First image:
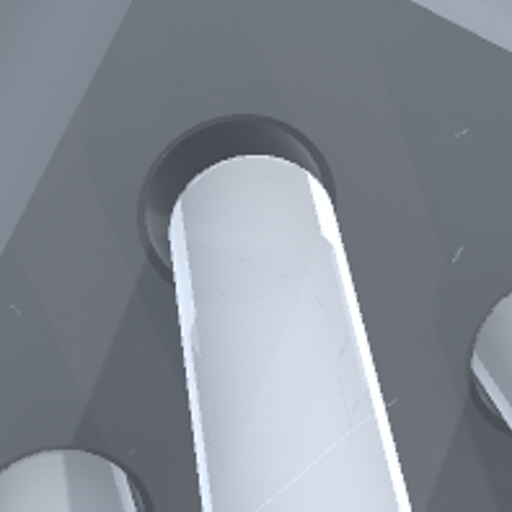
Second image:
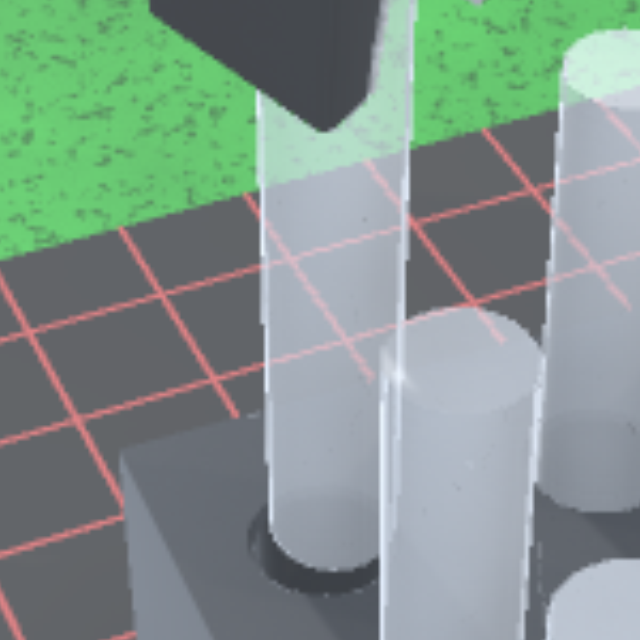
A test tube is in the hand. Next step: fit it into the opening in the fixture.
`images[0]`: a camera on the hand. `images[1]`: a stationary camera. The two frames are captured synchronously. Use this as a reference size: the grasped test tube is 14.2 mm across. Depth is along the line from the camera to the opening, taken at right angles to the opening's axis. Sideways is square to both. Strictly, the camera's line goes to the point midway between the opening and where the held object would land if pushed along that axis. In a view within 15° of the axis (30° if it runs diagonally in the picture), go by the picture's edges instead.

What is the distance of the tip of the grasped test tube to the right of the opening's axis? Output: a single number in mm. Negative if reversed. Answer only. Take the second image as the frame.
1.0

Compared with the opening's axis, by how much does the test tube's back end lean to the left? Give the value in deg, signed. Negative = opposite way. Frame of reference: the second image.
0

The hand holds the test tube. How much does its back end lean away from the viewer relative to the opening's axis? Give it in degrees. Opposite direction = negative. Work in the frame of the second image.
-8

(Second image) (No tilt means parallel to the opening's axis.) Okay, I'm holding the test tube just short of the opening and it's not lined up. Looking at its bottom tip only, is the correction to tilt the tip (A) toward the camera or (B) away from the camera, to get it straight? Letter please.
A

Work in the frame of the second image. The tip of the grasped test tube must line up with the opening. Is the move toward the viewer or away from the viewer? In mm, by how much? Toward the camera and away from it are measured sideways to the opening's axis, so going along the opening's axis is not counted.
Toward, 0.3 mm
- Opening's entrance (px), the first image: [237, 211]
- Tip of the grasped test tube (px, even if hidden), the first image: [251, 225]
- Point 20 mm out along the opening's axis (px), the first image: [284, 302]
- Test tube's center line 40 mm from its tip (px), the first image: [300, 483]
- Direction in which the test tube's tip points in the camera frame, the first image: [-0.09, -0.54, 0.84]
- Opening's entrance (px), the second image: [324, 539]
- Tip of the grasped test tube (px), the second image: [333, 524]
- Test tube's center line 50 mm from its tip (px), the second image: [334, 210]
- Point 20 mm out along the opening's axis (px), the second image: [322, 407]
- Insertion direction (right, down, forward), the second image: [-0.02, 0.72, 0.69]
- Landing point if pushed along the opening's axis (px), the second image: [333, 537]
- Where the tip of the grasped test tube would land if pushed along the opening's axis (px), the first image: [247, 216]

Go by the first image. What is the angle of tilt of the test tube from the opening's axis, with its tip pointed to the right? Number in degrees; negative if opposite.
8
